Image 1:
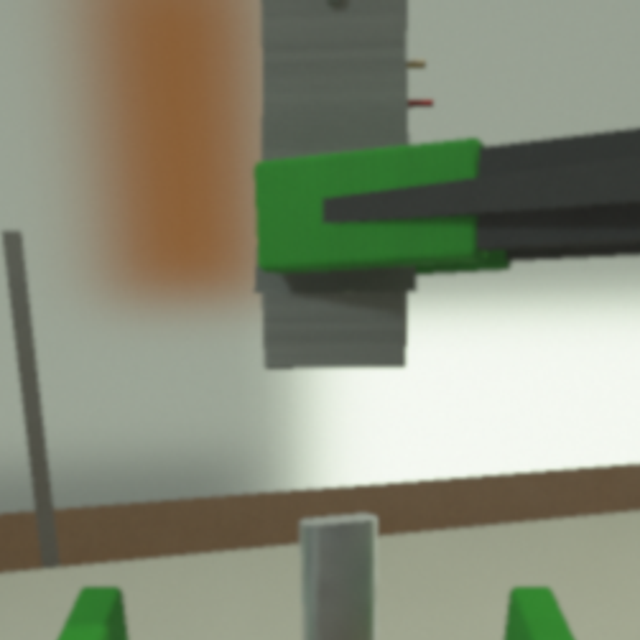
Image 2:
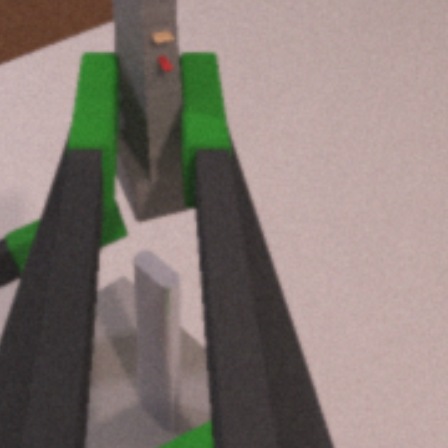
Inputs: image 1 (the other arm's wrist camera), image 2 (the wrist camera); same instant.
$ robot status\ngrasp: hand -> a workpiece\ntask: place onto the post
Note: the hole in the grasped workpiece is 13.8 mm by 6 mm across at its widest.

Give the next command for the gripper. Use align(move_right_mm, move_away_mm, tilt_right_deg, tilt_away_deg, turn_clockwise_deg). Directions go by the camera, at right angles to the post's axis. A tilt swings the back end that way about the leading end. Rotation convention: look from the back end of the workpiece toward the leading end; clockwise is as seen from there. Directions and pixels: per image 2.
align(0.2, 0.2, 2, 1, -22)
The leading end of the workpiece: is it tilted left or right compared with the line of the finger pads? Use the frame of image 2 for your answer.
right
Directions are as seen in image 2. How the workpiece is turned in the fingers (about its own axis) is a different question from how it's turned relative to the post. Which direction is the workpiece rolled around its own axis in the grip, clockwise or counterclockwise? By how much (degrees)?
17° counterclockwise
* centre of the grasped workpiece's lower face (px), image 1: [336, 365]
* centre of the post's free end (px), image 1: [338, 519]
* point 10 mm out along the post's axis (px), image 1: [337, 457]
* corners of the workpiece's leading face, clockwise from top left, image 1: [263, 369], [273, 362], [405, 361], [407, 368]
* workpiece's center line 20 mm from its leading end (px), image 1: [336, 222]
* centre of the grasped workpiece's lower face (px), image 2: [153, 182]
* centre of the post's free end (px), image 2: [156, 268]
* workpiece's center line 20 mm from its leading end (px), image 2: [148, 100]
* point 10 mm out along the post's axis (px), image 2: [155, 234]
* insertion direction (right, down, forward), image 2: [0.02, 0.85, 0.52]
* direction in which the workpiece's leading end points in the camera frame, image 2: [0.05, 0.84, 0.54]
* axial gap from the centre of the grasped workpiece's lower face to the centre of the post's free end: 24 mm
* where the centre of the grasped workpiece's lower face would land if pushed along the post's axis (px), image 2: [155, 269]
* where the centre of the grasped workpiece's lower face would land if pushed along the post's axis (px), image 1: [338, 519]
